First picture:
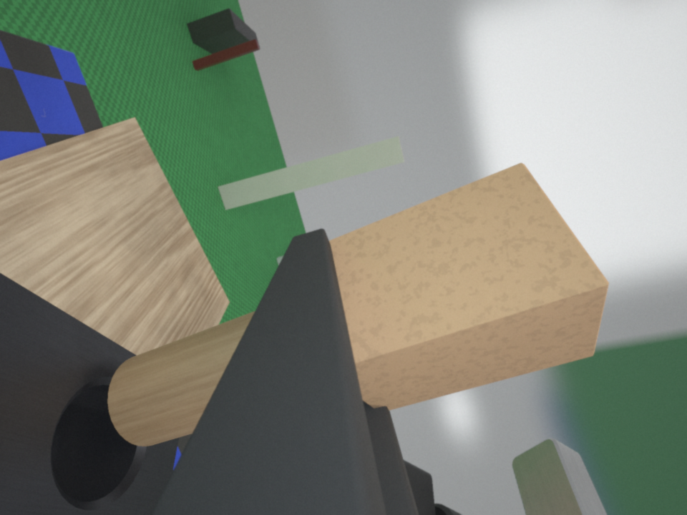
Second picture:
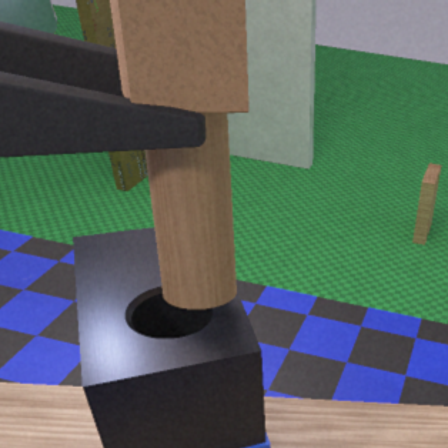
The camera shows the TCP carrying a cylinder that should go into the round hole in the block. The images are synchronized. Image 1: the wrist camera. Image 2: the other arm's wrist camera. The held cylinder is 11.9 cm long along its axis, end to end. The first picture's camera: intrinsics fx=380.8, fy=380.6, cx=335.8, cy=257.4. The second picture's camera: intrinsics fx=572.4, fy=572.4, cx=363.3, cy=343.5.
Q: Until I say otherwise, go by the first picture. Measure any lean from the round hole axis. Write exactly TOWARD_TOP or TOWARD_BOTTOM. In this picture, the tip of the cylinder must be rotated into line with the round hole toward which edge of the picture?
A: TOWARD_TOP
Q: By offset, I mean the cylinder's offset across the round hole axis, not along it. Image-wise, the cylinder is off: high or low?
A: High
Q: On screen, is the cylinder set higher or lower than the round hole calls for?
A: higher
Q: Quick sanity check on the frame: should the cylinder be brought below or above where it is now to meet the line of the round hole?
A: Below
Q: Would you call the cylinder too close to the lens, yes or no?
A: No
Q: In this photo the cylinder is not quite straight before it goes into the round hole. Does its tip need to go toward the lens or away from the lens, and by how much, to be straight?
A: Toward the lens, 7.2°
